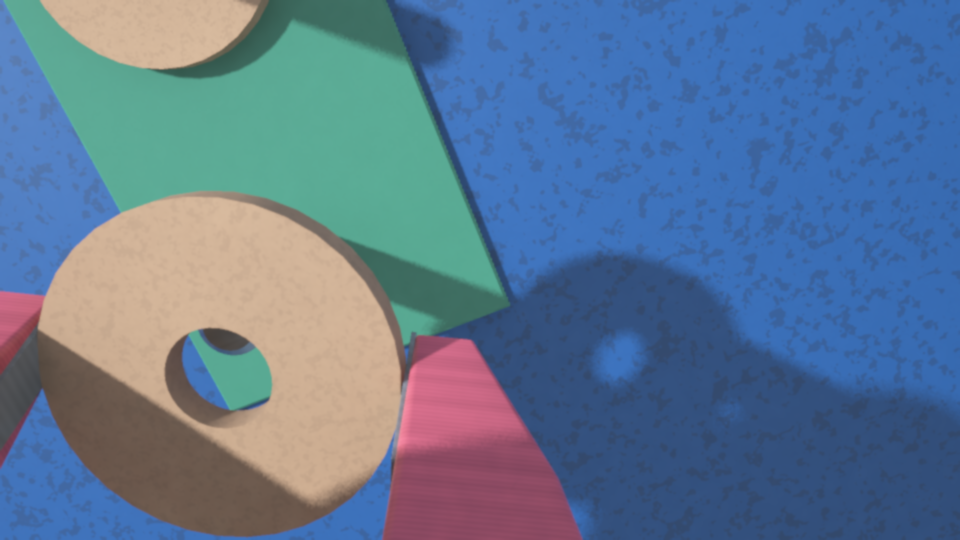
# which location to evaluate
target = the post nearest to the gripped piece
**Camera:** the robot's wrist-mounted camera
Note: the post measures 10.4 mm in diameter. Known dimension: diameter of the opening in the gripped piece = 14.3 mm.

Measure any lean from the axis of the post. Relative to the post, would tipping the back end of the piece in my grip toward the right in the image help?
Yes

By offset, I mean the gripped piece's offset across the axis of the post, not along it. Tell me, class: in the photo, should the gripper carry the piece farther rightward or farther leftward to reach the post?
It should carry it farther leftward.

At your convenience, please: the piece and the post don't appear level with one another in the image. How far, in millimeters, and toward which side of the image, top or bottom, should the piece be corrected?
Toward the top, 1.8 mm

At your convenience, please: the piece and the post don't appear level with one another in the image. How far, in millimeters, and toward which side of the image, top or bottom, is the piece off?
Toward the bottom, 1.8 mm

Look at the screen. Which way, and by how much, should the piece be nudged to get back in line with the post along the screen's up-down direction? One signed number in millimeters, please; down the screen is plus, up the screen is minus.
-1.8 mm
